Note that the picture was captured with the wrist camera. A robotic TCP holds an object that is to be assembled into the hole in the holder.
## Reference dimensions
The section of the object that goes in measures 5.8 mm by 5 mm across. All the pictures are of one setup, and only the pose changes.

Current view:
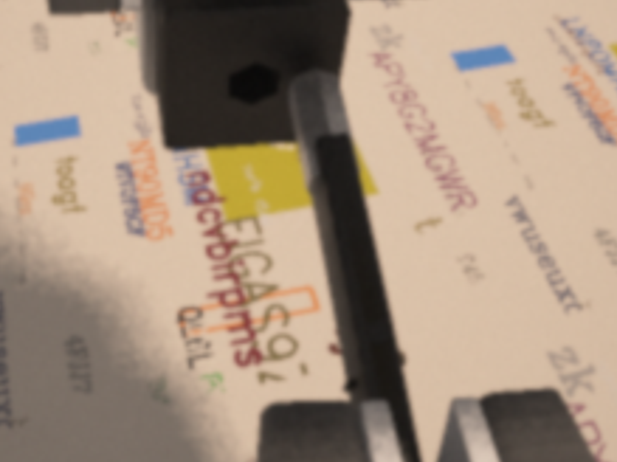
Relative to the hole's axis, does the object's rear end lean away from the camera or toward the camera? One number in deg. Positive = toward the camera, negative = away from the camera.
-8

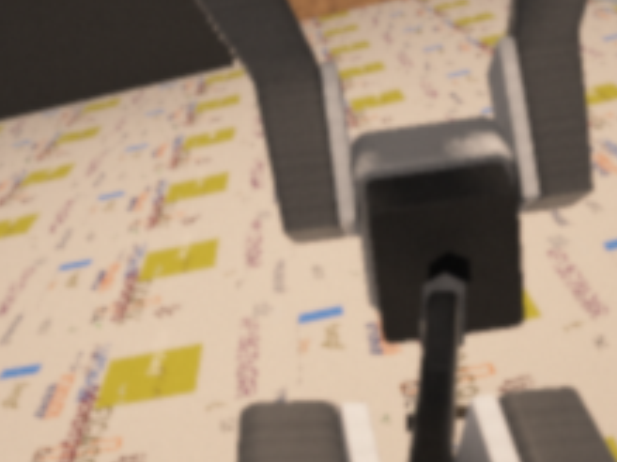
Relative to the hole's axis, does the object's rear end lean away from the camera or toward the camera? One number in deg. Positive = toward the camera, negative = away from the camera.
10
